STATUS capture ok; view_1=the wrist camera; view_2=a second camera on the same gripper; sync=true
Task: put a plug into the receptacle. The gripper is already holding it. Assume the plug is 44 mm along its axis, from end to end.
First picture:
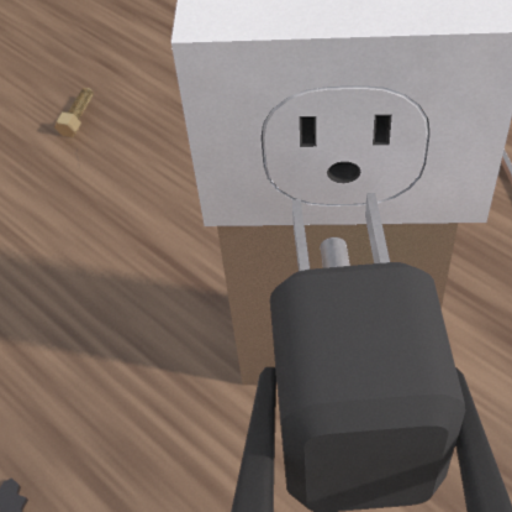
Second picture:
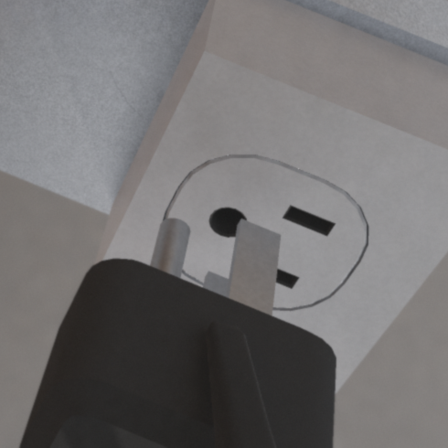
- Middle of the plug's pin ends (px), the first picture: [333, 224]
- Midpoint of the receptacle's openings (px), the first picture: [344, 150]
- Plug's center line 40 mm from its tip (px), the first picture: [368, 446]
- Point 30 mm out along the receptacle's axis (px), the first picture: [353, 297]
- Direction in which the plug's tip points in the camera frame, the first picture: [-0.05, -0.73, 0.68]
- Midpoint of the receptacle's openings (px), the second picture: [261, 236]
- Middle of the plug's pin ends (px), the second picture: [211, 241]
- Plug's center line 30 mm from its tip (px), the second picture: [180, 401]
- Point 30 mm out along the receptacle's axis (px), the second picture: [250, 372]
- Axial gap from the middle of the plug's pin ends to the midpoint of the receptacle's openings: 9 mm
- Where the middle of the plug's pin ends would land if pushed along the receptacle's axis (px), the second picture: [216, 205]
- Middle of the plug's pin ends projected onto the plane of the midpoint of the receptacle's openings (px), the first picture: [331, 183]
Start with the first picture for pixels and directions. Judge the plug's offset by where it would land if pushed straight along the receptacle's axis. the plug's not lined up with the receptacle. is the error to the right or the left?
to the left
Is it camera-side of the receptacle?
No.
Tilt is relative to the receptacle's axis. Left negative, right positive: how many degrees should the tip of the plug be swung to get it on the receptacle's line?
5°
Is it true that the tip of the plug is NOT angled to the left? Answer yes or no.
no
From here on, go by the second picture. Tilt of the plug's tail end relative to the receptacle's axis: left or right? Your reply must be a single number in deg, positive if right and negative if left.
-2
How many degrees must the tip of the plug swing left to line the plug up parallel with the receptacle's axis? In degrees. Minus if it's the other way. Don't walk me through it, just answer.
2
